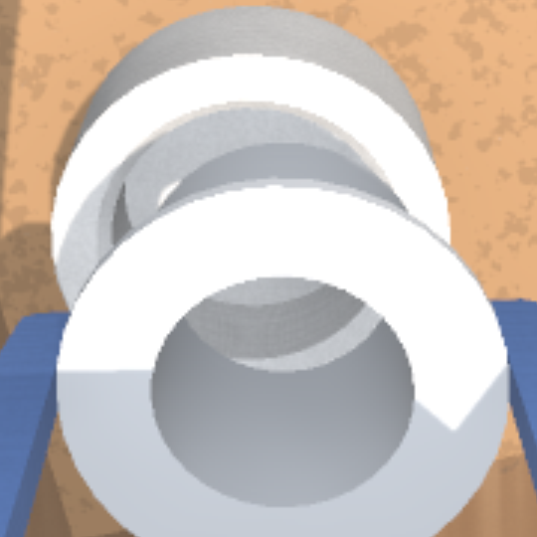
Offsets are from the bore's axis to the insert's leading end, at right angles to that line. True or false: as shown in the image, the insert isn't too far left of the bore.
True
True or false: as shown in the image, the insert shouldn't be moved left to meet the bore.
False
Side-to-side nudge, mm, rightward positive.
-4.5 mm
